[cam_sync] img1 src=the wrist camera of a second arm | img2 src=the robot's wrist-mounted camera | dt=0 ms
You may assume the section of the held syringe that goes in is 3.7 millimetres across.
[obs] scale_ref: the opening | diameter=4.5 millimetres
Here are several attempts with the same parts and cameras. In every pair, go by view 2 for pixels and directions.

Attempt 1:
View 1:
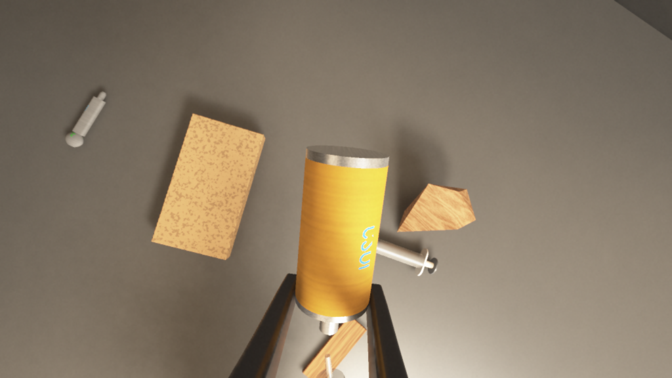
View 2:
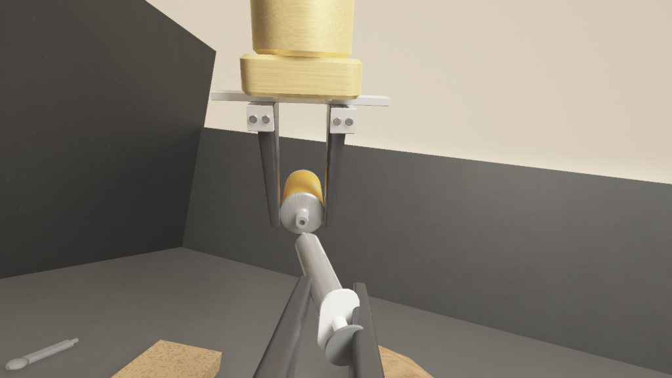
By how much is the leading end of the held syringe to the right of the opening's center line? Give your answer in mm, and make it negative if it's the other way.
1.0
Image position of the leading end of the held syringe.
(303, 234)
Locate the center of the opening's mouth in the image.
(302, 222)
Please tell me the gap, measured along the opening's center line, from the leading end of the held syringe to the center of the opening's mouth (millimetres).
17.7

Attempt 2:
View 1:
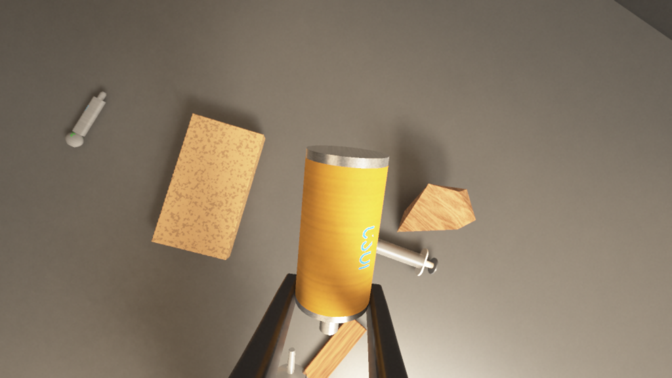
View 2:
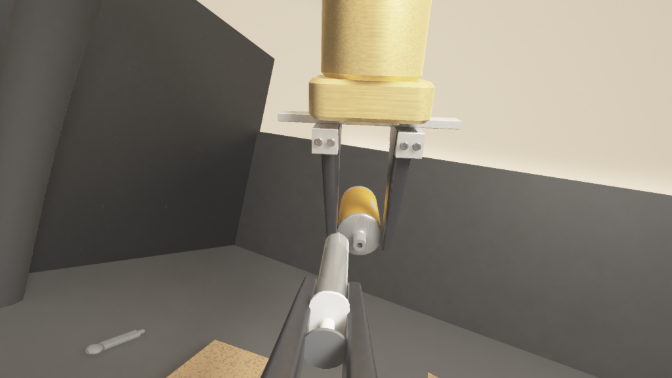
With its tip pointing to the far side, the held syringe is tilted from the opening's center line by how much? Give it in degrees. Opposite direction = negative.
0
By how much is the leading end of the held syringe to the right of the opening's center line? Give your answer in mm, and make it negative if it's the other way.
-16.5
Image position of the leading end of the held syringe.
(338, 234)
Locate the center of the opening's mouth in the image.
(359, 245)
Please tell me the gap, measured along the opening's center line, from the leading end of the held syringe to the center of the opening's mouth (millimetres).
5.7

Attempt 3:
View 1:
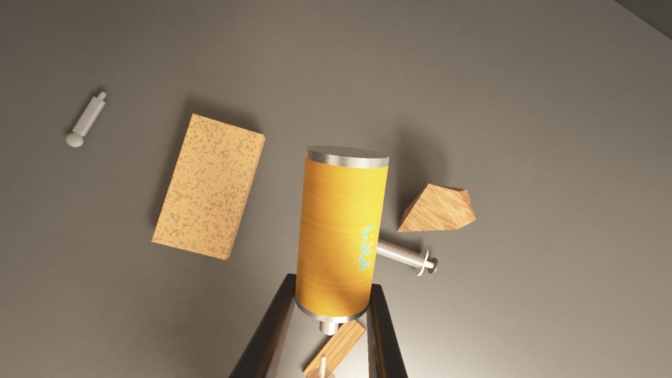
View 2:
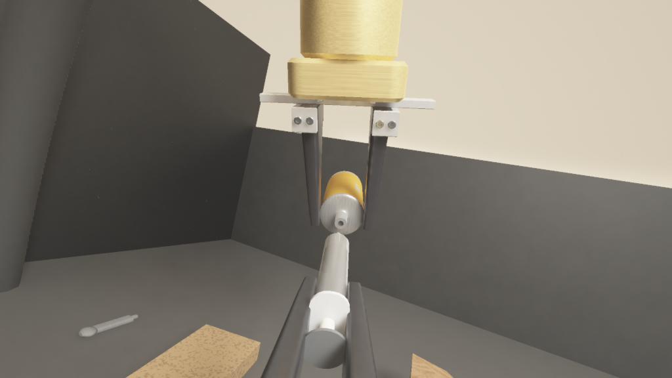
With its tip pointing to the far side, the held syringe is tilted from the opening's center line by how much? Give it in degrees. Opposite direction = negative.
0
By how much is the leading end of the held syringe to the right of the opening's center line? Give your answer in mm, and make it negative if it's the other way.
-1.1
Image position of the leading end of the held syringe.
(338, 233)
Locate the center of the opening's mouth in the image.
(340, 223)
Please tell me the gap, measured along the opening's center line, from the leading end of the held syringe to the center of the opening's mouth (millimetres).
17.5
